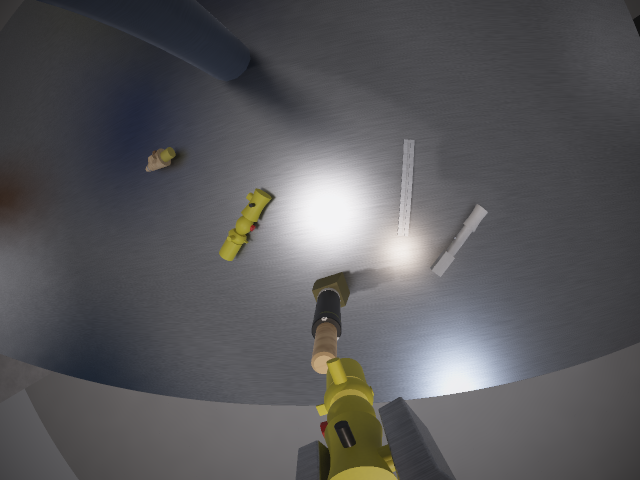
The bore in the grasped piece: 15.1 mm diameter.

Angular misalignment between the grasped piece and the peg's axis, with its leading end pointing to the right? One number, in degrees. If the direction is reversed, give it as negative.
-2
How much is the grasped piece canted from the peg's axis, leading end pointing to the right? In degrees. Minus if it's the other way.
-2
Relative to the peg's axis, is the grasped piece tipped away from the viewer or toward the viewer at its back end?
Toward
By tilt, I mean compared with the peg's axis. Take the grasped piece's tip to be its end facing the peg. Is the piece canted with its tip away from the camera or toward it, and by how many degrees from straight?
Tip away from the camera, 6°
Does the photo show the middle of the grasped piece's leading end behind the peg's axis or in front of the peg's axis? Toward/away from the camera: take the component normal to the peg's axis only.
In front
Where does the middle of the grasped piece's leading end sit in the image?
(345, 374)
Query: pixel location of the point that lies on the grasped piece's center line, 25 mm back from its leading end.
(348, 397)
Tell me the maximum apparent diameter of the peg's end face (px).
20
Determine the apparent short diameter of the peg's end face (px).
17
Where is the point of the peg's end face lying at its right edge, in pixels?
(334, 364)
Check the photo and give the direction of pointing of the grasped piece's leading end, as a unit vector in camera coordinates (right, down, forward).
[0.01, -0.01, 1.00]
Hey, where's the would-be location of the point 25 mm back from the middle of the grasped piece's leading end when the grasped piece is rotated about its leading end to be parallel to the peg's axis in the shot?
(346, 403)
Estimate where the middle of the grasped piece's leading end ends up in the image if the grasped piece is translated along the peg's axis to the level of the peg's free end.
(344, 362)
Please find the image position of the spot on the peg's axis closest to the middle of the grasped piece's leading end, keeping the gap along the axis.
(323, 376)
